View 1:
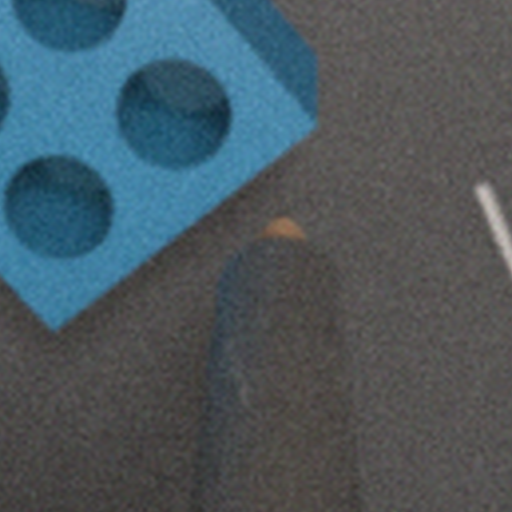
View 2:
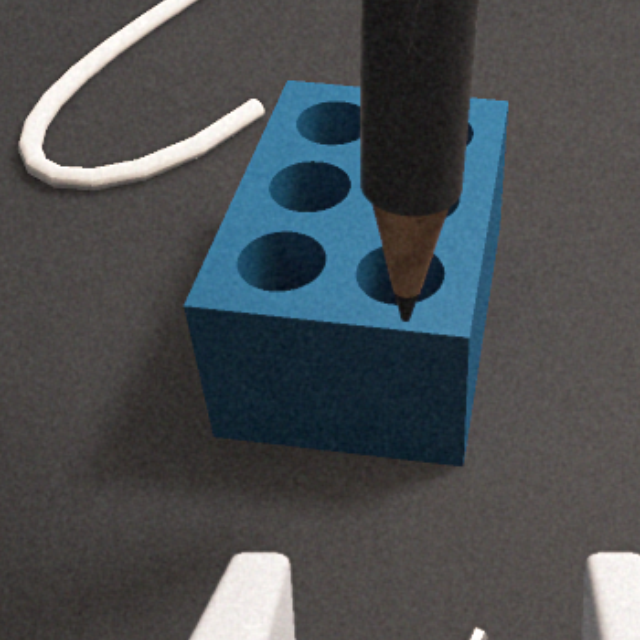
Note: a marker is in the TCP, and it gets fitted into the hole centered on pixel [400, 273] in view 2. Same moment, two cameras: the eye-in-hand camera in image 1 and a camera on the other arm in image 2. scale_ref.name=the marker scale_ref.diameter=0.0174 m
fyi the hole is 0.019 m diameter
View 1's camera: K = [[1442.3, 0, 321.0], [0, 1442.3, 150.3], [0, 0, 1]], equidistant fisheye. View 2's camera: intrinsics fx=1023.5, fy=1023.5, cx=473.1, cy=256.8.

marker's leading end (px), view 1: (282, 217)
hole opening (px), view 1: (173, 114)
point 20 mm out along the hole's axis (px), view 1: (160, 154)
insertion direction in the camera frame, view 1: [0.00, -0.32, 0.95]
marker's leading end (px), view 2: (405, 318)
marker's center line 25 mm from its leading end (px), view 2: (410, 218)
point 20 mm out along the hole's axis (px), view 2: (398, 201)
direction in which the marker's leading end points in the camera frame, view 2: [-0.08, 0.74, 0.67]
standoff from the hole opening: 9.6 mm
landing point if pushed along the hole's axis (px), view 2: (406, 352)
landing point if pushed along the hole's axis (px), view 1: (283, 195)
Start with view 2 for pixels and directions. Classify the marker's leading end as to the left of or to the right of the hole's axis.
right
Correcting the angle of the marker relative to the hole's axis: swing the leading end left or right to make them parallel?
right
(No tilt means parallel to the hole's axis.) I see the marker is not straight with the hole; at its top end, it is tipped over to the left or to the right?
It is tipped to the right.
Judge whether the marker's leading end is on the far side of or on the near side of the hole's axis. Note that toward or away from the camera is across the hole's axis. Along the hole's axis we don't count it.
near side
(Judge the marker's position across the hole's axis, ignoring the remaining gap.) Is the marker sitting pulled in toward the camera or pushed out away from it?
Pulled in toward the camera, 22.6 mm.
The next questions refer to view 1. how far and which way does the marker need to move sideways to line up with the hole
20.2 mm left
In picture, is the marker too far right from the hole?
Yes
